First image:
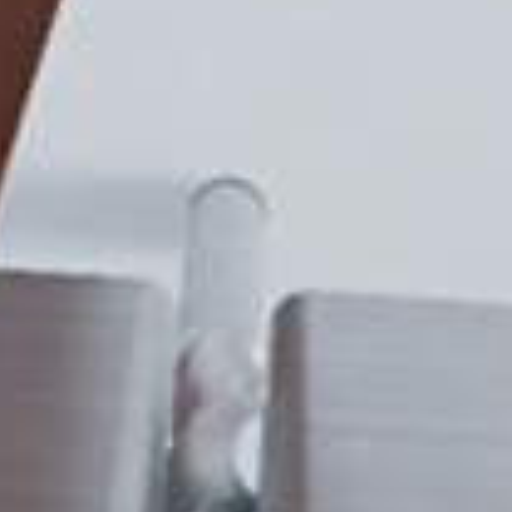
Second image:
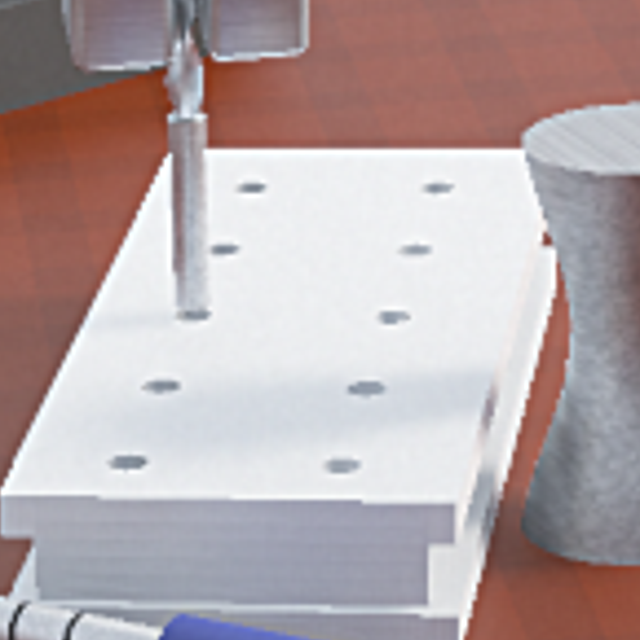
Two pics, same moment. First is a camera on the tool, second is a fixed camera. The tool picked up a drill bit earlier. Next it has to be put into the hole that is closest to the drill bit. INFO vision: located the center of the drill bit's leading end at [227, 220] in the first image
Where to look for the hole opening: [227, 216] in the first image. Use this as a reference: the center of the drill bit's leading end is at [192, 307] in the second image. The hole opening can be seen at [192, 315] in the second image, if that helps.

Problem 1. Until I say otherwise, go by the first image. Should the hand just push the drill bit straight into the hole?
Yes. It's lined up and straight, so slide it straight in.
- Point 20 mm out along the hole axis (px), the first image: [219, 327]
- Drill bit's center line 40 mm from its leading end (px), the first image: [210, 484]
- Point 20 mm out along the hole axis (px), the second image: [187, 165]
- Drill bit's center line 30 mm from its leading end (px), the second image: [185, 79]
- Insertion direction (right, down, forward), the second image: [0.07, 0.88, 0.48]
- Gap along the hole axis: 1.0 mm
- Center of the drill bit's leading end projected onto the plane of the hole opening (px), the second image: [193, 315]
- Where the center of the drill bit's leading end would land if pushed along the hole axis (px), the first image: [227, 215]
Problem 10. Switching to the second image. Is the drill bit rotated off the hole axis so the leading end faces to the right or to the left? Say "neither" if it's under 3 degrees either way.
neither
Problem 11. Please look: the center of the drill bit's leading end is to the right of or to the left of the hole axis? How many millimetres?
0.0 mm
